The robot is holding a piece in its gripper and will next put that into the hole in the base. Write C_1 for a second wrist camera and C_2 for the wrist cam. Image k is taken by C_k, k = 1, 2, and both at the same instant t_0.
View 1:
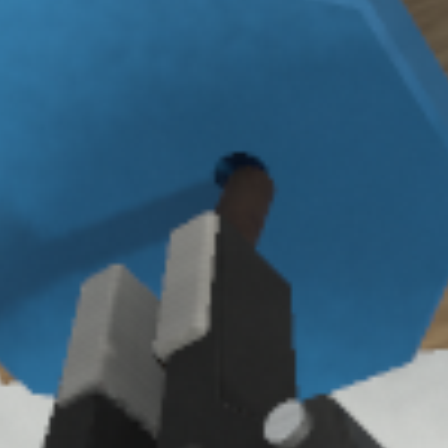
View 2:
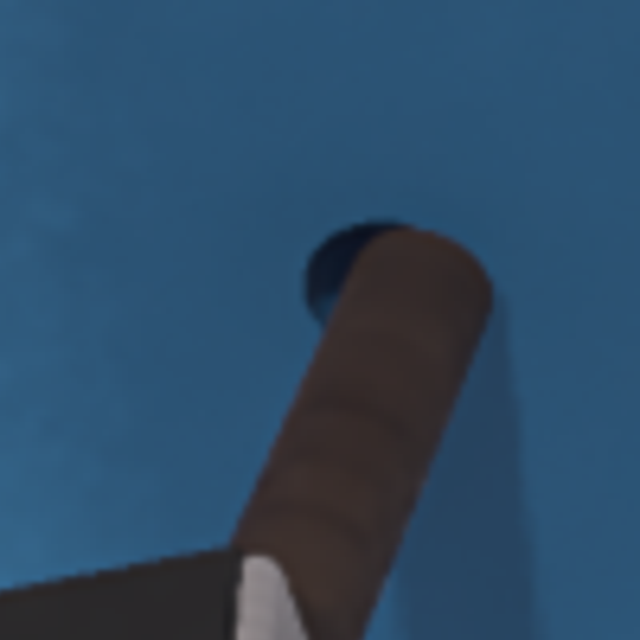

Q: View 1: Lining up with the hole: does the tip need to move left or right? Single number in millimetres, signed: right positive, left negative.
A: -2.0

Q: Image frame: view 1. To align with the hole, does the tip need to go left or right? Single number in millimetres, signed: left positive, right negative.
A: 2.0

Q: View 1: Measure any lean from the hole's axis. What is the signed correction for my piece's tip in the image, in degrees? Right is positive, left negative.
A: -7°

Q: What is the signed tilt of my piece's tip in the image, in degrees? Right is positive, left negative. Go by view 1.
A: 7°

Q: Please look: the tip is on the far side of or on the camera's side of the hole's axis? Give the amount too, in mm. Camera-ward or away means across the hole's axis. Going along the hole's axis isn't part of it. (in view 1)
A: 1.8 mm to the far side

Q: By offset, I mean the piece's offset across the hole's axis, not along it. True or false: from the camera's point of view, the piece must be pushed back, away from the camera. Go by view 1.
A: False

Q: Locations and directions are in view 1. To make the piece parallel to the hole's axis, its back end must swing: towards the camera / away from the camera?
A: away
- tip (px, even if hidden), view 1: (251, 188)
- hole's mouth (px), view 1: (240, 175)
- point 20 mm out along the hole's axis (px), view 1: (231, 250)
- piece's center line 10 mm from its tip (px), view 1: (240, 213)
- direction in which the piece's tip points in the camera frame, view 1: [0.16, -0.49, 0.86]
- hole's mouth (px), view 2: (382, 287)
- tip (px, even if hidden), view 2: (424, 284)
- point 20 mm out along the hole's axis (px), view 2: (369, 505)
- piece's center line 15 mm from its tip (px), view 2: (357, 444)
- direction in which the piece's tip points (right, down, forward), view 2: [0.26, -0.68, 0.69]
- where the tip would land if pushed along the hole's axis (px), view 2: (425, 274)
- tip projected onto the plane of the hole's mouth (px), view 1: (251, 184)
